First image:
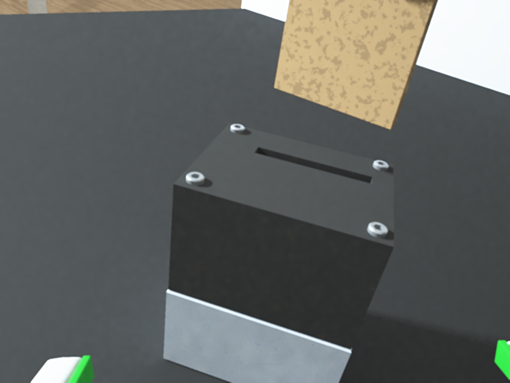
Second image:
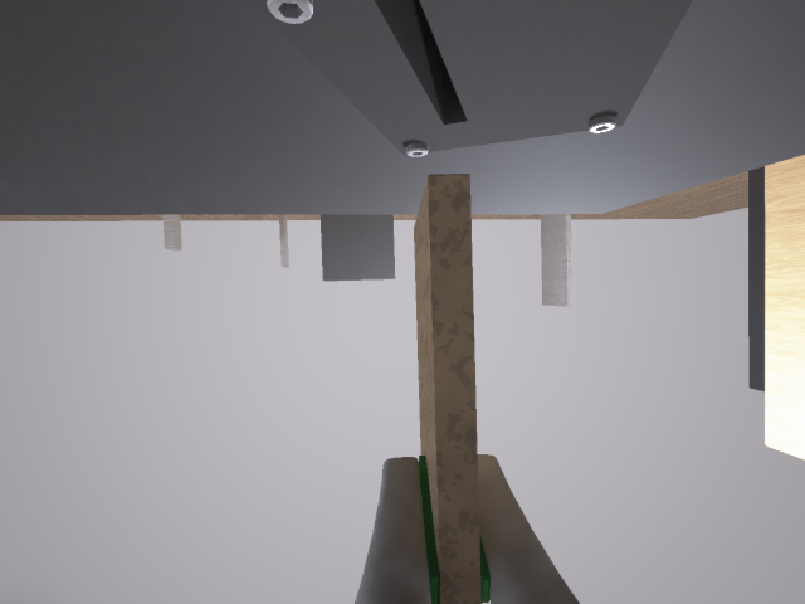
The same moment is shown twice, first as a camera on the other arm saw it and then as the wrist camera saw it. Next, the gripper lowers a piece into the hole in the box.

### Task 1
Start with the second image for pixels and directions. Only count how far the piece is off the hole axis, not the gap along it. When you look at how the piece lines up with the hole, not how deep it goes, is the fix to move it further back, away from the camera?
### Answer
Yes
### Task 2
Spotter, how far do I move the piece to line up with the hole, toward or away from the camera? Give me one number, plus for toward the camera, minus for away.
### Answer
-1.2 mm
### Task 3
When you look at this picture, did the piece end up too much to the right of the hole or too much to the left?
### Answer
left
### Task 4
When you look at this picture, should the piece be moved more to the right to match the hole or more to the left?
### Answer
right
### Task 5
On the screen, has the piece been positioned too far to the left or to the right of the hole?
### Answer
It has been positioned too far to the left.
